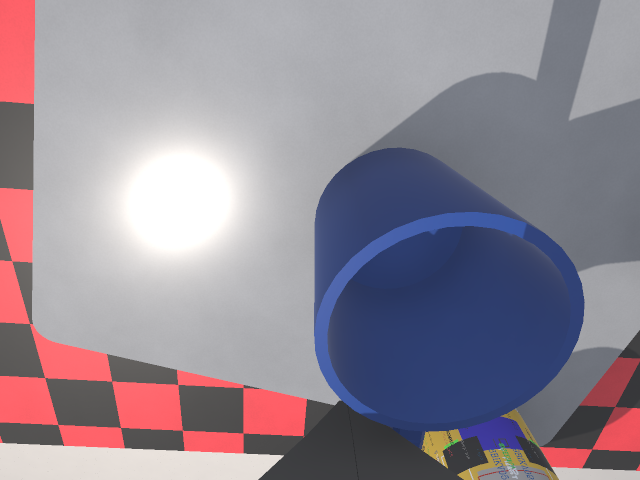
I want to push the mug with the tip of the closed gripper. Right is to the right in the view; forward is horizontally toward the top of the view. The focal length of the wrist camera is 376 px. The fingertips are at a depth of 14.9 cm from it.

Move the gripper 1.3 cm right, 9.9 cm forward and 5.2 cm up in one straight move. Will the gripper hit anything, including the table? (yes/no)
yes

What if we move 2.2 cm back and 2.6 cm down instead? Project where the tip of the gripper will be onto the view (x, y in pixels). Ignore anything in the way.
(341, 395)

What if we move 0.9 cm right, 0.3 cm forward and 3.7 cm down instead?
(360, 338)

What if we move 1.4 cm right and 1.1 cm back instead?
(380, 425)
